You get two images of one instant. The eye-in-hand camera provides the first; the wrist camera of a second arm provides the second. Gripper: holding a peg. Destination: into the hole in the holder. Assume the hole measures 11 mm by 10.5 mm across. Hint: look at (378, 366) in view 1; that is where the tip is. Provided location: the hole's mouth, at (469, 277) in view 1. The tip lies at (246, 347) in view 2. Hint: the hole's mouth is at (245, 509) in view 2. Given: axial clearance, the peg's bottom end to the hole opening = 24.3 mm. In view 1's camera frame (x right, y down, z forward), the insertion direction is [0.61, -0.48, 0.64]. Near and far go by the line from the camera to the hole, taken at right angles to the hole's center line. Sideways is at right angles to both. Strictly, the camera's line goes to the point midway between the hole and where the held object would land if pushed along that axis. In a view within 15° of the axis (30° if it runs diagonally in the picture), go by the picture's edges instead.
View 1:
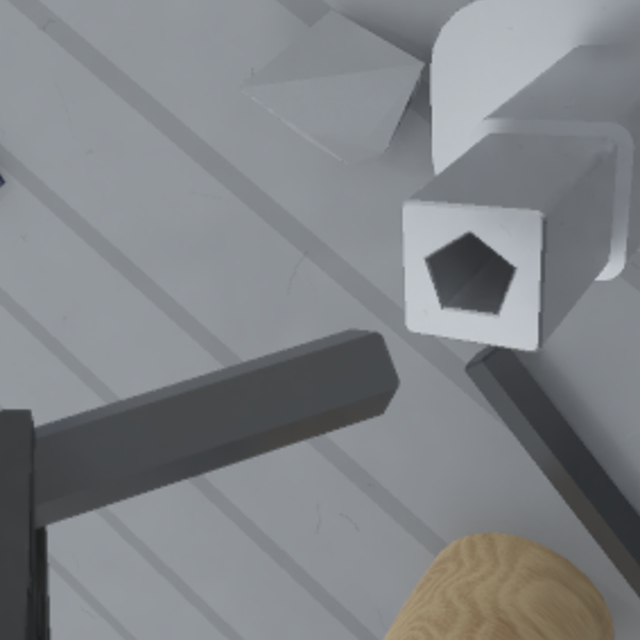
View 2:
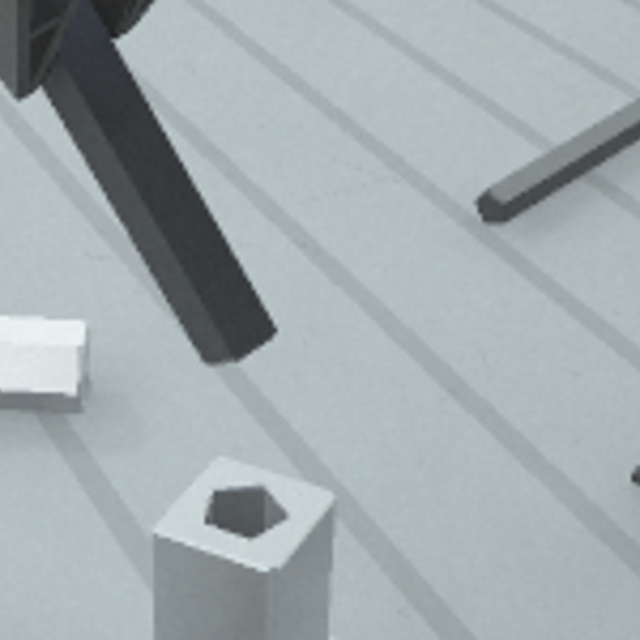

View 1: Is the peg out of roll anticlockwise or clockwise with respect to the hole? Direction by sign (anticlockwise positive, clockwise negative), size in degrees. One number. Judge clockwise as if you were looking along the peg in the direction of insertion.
-17
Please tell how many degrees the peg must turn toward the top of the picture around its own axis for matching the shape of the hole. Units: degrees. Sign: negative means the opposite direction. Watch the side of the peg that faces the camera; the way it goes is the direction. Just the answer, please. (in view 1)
17
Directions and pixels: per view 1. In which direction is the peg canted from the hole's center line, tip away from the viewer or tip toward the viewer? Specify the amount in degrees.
toward, 24 degrees
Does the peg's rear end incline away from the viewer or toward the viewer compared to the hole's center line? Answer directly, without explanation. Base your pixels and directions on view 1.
away
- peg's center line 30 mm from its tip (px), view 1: (119, 449)
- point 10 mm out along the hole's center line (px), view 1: (435, 311)
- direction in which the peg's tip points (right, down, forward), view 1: [0.94, -0.29, 0.19]
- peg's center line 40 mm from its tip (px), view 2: (72, 48)
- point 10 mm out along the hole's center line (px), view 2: (246, 446)
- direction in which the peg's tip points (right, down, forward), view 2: [0.50, 0.82, 0.26]
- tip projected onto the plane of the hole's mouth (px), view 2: (243, 509)
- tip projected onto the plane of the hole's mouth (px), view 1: (467, 276)
